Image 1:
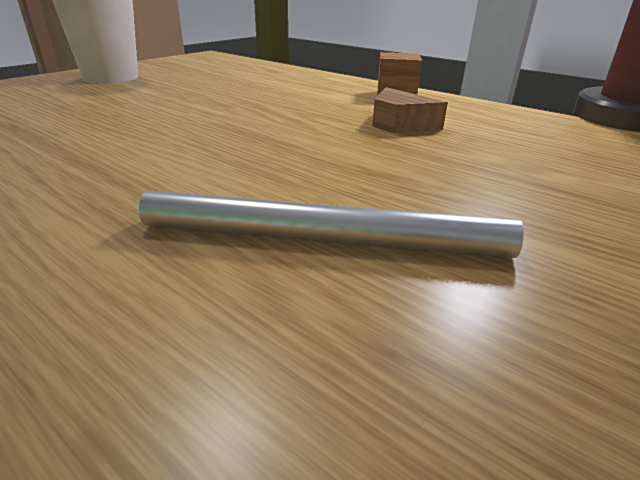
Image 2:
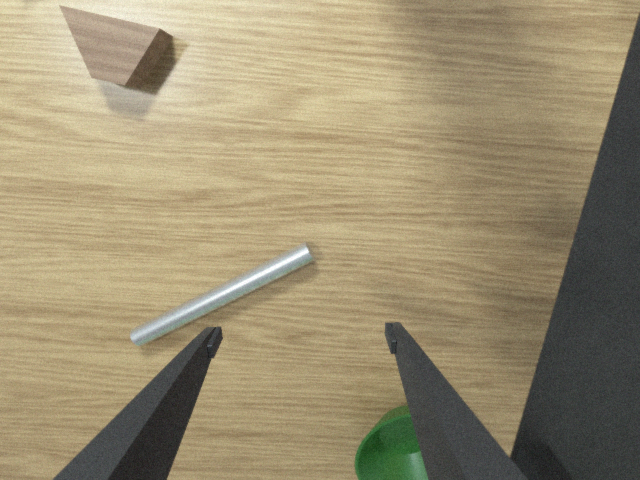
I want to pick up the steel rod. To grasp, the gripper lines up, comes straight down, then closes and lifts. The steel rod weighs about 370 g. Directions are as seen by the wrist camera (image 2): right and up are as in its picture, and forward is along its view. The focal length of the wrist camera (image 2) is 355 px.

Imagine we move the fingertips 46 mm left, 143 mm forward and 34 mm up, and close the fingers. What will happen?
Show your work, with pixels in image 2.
Open fingertips: (214, 249) and (300, 246)
Their height above the table: 11 mm
Way in: a finger hits the steel rod at (306, 251).
Answer: A finger hits the steel rod on the way in.

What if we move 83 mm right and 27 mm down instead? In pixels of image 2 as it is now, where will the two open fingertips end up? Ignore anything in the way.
(404, 391) and (567, 387)

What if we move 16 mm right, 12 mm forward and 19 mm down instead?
(261, 364) and (412, 360)

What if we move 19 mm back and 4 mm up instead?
(209, 334) and (393, 329)

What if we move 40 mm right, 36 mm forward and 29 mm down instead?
(312, 366) and (445, 363)
